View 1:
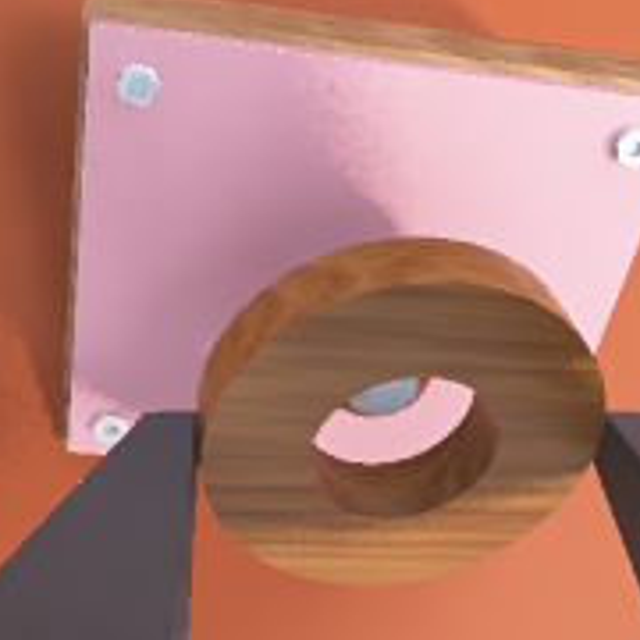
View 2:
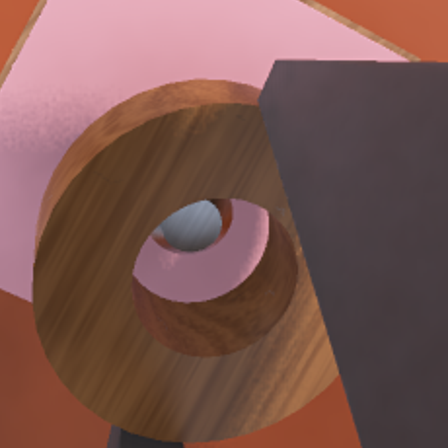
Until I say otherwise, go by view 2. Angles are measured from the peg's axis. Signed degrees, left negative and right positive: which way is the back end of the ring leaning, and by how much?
+5°
